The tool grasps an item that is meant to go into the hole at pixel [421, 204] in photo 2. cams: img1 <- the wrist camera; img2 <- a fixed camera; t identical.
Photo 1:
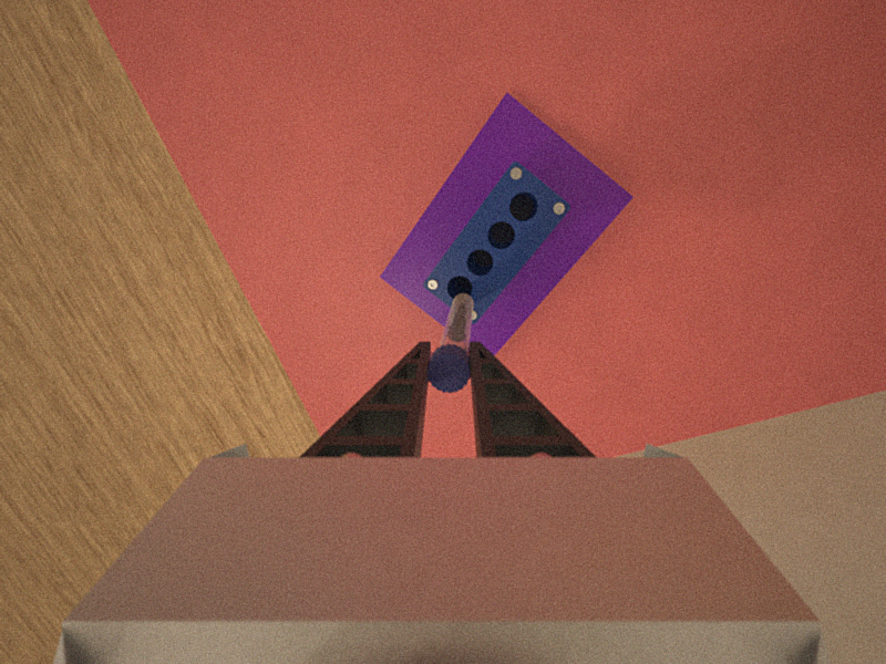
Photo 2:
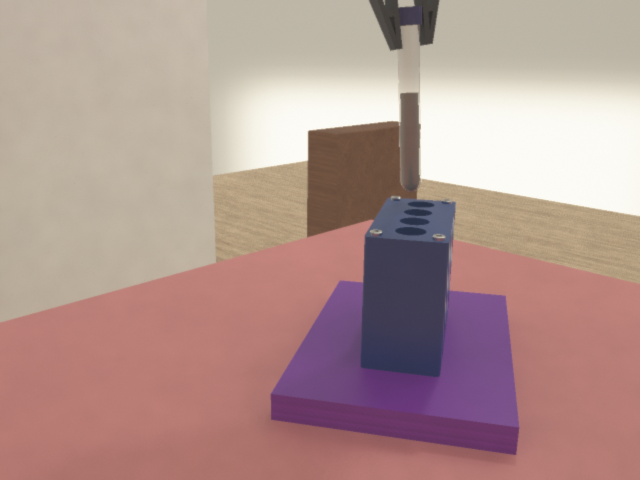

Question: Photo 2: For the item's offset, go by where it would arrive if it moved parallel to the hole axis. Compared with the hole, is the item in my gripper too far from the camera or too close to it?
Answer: It's too far from the camera.
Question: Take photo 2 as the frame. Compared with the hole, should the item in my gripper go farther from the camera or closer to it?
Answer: It should go closer to the camera.
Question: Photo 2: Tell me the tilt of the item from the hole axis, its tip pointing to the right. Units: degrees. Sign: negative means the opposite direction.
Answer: +4
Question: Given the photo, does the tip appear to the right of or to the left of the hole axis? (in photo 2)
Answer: Left
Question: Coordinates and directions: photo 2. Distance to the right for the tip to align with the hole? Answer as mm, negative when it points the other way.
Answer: +6.5
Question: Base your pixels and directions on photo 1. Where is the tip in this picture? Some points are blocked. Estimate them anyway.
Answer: (463, 301)
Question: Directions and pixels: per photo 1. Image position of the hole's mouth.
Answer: (459, 288)
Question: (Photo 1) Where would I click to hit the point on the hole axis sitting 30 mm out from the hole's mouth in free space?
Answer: (452, 298)
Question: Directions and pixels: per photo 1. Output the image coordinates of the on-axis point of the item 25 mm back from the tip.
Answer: (461, 312)
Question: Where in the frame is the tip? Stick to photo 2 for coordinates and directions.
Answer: (411, 191)
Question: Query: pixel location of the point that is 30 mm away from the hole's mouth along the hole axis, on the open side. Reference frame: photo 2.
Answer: (423, 155)
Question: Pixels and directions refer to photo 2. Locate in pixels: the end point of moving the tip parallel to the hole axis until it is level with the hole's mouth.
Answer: (410, 202)
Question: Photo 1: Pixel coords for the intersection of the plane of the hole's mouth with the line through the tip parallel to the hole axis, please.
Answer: (465, 299)
